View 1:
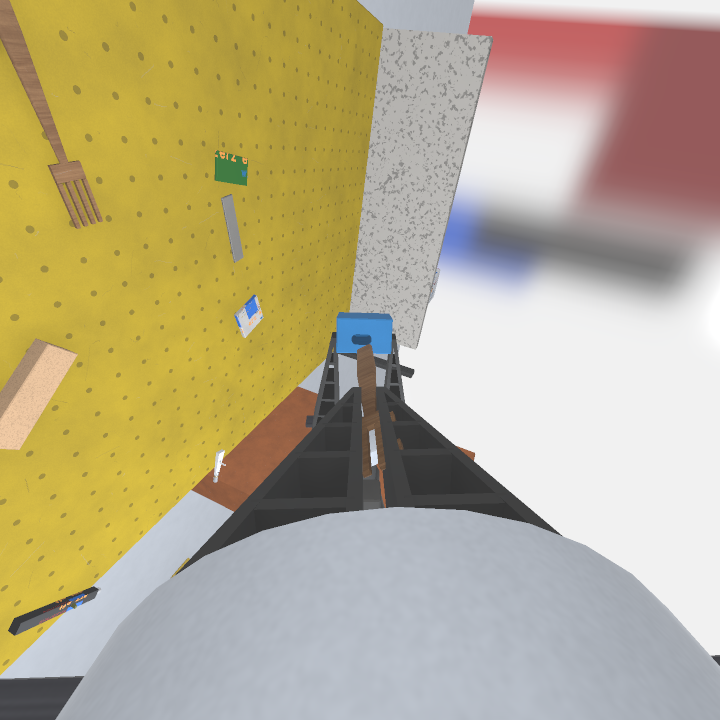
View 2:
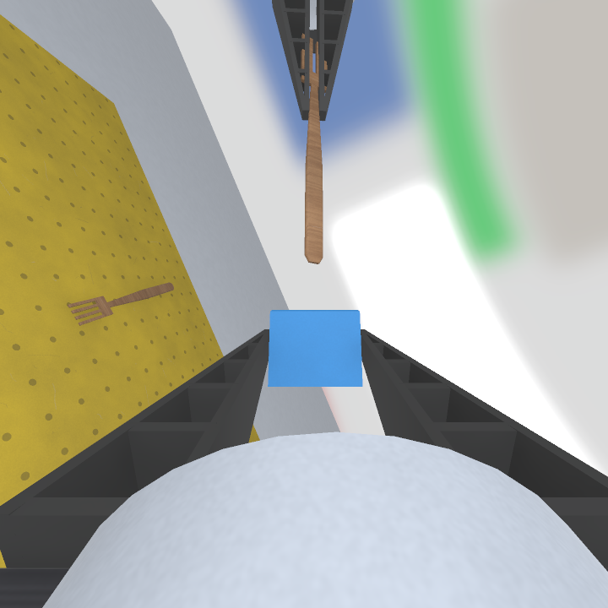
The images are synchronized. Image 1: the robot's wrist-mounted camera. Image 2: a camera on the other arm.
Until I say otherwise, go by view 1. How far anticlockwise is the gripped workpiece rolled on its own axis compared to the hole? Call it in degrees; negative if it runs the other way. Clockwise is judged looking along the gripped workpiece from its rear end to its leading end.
27
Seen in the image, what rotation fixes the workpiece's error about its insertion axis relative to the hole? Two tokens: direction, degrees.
clockwise 27
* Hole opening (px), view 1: [361, 339]
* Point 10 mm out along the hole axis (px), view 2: [310, 295]
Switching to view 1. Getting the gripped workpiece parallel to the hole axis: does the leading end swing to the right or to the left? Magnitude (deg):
0 degrees
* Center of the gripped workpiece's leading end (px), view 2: [313, 262]
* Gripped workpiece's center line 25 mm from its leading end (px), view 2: [313, 221]
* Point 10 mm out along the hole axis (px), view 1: [361, 342]
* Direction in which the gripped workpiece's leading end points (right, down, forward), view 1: [-0.02, -0.25, 0.97]
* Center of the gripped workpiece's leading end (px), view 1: [364, 347]
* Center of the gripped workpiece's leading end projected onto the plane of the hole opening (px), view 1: [363, 339]
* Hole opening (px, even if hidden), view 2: [310, 313]
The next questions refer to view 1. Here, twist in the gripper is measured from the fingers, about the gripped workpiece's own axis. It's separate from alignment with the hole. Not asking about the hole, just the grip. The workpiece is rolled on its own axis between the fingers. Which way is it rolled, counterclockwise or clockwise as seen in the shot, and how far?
Counterclockwise, 24°
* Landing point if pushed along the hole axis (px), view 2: [314, 313]
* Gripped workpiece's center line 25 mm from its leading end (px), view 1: [365, 356]
